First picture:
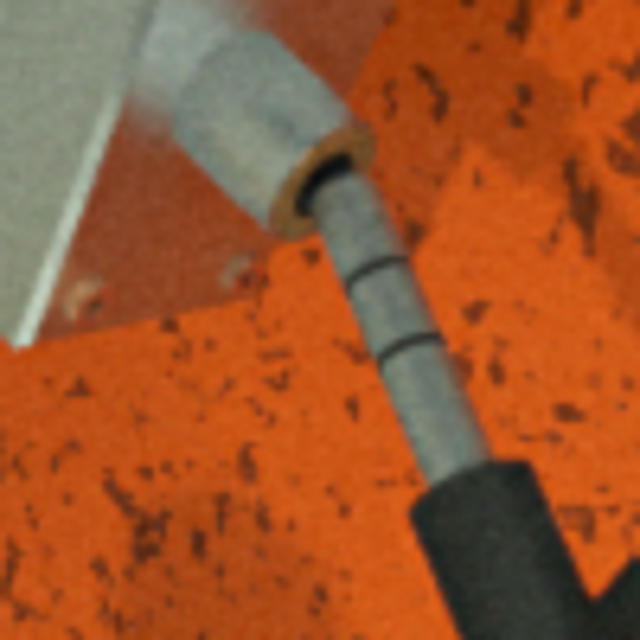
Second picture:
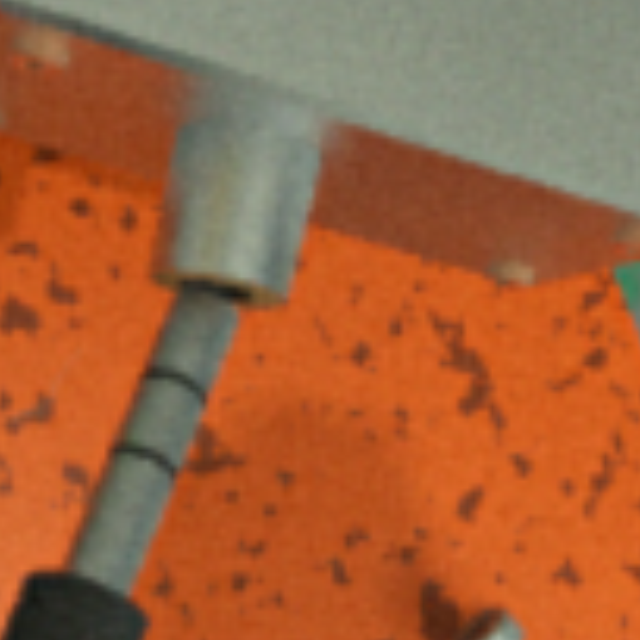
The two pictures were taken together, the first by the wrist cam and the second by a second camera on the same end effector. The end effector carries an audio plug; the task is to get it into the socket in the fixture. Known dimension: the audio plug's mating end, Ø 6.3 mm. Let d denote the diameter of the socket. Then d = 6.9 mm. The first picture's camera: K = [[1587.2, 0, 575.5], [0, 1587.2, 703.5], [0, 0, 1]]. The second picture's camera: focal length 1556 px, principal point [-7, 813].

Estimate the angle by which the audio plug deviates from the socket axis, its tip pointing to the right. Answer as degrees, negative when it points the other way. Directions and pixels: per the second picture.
+8.6
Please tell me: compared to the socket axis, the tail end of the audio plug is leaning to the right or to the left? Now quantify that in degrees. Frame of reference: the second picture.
Left, 8.6°
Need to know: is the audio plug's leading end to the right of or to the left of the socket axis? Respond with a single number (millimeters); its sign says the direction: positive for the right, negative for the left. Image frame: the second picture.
0
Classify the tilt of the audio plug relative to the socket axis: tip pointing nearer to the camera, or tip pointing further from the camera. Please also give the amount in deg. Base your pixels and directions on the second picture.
Further, 20.0°
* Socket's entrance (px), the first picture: [324, 184]
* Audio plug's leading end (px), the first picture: [340, 190]
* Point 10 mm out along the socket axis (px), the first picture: [403, 260]
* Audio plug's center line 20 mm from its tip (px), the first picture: [425, 388]
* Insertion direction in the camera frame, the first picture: [-0.70, -0.69, 0.16]
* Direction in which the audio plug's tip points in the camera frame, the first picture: [-0.39, -0.90, 0.21]
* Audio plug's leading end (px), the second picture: [208, 302]
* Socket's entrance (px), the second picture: [216, 289]
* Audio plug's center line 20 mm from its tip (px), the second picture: [128, 499]
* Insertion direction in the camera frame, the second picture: [0.21, -0.97, -0.14]
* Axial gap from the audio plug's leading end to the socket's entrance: 1 mm
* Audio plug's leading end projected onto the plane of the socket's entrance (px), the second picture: [211, 291]
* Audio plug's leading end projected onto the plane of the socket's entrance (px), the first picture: [332, 183]
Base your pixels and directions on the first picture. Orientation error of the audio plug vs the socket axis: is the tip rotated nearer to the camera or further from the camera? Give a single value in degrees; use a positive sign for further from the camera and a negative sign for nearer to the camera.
+6.8
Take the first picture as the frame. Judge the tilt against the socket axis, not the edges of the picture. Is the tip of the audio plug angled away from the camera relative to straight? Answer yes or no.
yes
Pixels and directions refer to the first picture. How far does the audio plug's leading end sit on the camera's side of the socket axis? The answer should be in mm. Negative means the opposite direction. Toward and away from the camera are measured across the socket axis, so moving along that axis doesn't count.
-1
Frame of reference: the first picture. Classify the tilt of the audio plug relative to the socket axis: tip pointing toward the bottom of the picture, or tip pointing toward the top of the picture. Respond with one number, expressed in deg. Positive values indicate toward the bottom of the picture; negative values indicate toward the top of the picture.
-20.7
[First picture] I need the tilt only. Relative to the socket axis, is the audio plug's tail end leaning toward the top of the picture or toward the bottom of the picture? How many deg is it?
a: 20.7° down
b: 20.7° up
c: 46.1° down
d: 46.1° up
a
